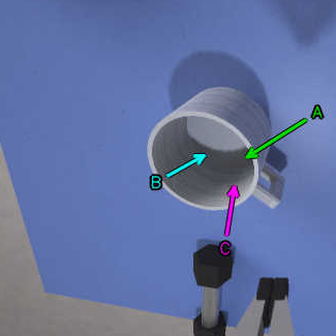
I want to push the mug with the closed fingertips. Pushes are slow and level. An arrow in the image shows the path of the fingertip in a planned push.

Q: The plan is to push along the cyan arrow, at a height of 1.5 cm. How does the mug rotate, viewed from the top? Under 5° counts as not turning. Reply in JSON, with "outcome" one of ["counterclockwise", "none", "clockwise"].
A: {"outcome": "none"}
